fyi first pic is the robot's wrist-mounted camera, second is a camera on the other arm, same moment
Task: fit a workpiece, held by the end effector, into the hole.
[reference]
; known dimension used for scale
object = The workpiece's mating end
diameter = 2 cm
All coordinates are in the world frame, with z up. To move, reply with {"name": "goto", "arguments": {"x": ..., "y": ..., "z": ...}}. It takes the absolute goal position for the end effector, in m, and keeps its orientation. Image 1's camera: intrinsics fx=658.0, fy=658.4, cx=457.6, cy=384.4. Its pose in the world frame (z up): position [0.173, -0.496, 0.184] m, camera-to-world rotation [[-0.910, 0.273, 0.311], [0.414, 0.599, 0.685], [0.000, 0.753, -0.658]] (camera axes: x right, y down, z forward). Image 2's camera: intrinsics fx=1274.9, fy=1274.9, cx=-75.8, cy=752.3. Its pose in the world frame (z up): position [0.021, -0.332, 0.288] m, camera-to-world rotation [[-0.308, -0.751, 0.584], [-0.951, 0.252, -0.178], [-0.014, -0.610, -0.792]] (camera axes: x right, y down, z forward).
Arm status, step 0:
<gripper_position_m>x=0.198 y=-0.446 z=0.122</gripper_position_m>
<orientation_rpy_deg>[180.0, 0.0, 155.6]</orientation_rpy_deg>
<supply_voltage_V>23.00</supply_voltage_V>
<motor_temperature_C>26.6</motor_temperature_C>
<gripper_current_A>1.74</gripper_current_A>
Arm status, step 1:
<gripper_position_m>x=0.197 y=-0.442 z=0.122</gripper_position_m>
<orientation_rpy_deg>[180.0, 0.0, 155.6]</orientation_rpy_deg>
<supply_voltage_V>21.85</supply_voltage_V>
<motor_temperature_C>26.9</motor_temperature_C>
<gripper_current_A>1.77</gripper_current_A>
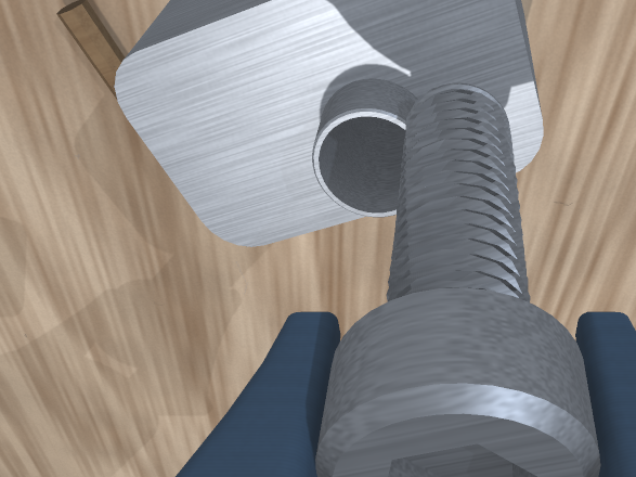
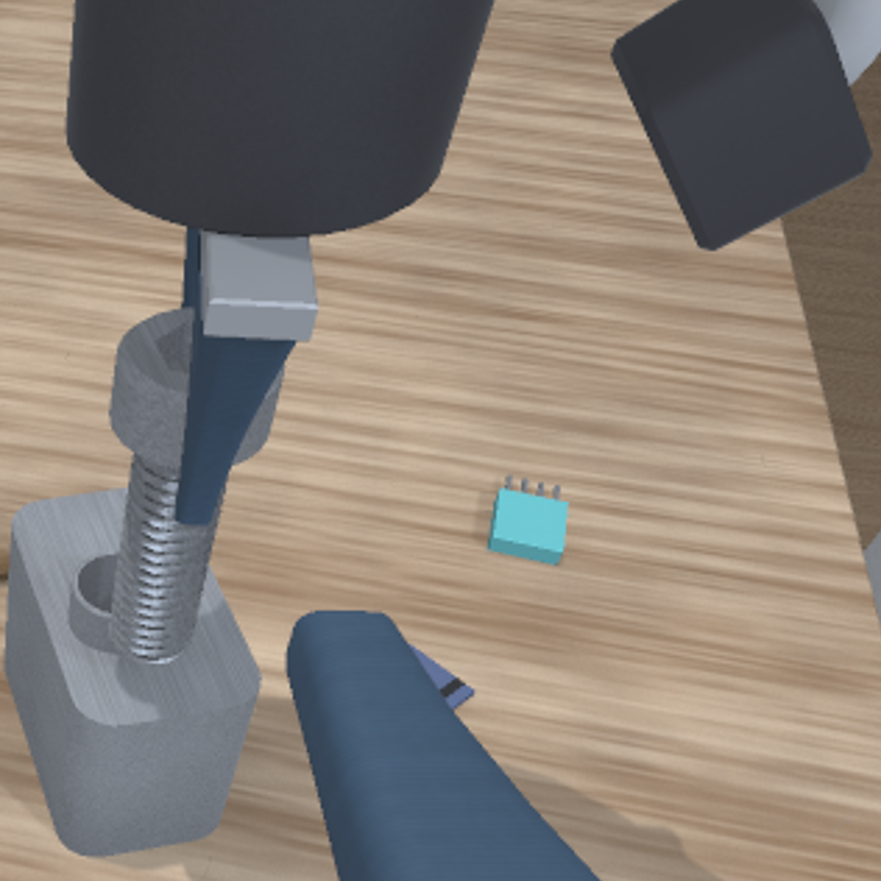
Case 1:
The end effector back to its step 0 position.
{"name": "goto", "arguments": {"x": 0.198, "y": -0.446, "z": 0.122}}

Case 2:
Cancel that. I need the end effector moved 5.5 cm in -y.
{"name": "goto", "arguments": {"x": 0.197, "y": -0.497, "z": 0.122}}

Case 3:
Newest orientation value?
[180.0, 0.0, 155.6]

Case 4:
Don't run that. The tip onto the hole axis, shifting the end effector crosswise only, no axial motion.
{"name": "goto", "arguments": {"x": 0.215, "y": -0.442, "z": 0.122}}
